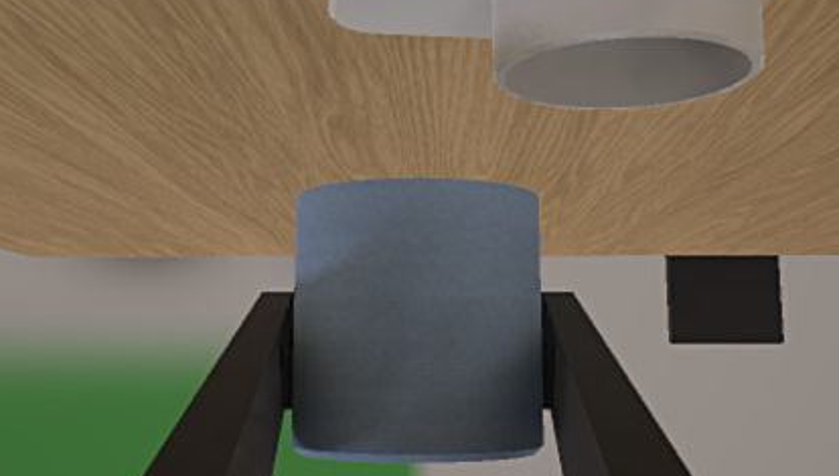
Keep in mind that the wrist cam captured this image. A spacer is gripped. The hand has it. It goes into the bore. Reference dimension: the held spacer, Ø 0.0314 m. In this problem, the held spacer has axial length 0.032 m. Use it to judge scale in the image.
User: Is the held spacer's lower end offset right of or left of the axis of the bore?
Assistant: Left

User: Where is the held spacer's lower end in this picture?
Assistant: (417, 200)

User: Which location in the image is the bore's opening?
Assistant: (625, 76)

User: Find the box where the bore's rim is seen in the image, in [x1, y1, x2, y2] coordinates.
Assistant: [504, 37, 752, 107]

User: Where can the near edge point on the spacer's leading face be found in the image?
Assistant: (402, 177)

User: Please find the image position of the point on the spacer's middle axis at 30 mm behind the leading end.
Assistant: (417, 436)

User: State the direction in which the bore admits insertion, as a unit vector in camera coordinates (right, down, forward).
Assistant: [0.00, -0.99, 0.17]

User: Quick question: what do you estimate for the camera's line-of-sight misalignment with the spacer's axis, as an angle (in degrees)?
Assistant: 80.4 degrees

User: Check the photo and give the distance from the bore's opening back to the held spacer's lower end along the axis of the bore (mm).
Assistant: 16 mm

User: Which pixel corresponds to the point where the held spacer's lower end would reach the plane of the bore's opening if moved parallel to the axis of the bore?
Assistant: (417, 81)

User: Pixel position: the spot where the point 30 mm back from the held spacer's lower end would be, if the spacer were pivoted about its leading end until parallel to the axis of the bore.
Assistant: (417, 436)
